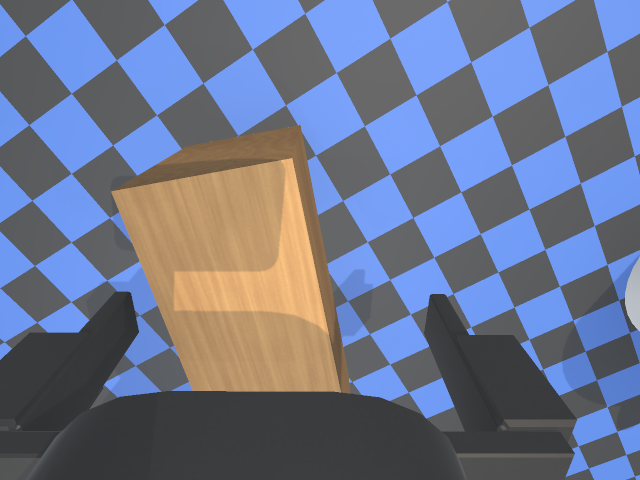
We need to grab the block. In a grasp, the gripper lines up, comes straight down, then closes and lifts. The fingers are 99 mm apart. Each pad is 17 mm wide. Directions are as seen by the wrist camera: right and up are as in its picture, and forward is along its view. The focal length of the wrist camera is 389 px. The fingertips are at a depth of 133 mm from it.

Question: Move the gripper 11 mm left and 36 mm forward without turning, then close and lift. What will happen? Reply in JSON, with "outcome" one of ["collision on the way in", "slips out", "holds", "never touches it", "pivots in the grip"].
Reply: {"outcome": "holds"}

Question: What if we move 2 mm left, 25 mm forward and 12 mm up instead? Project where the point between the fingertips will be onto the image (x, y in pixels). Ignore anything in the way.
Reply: (283, 273)

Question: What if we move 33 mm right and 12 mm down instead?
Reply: (379, 348)
